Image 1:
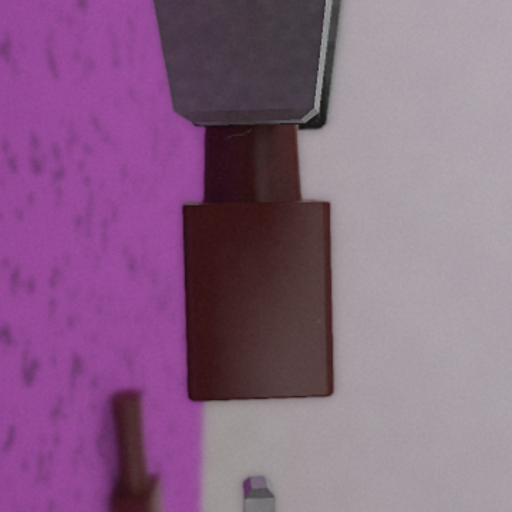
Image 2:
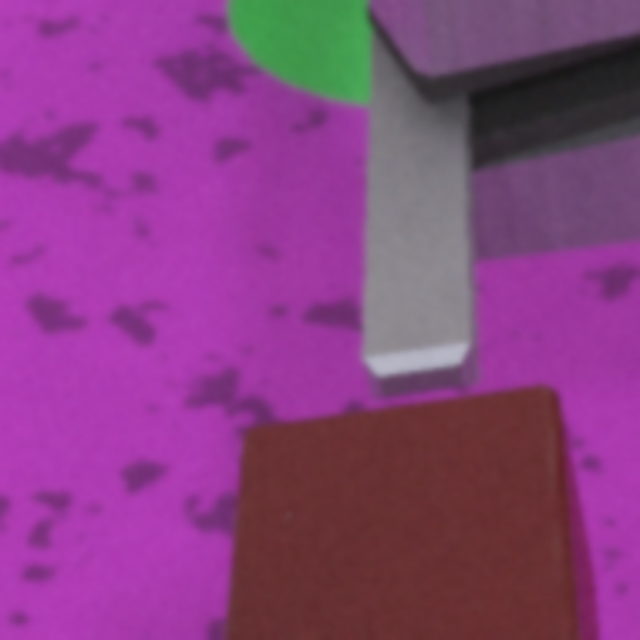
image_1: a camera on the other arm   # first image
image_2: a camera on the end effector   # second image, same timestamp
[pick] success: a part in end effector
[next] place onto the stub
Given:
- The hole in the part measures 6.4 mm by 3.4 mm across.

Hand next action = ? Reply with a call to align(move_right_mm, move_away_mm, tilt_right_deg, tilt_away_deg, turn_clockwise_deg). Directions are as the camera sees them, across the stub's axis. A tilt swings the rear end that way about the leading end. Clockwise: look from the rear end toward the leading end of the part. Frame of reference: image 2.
align(0.1, 0.1, 0, 0, 0)
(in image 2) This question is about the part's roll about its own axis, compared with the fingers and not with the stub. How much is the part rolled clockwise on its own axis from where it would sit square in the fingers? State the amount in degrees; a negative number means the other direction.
-10
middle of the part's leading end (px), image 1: (257, 383)
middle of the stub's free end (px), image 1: (258, 481)
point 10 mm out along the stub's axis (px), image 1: (256, 378)
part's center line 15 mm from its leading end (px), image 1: (253, 226)
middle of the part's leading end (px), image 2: (420, 502)
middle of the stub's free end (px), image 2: (421, 380)
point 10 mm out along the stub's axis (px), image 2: (422, 510)
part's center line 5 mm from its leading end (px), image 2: (420, 574)
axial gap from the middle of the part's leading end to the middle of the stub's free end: 9.5 mm
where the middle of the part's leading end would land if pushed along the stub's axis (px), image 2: (419, 379)
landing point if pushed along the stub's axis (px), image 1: (259, 481)
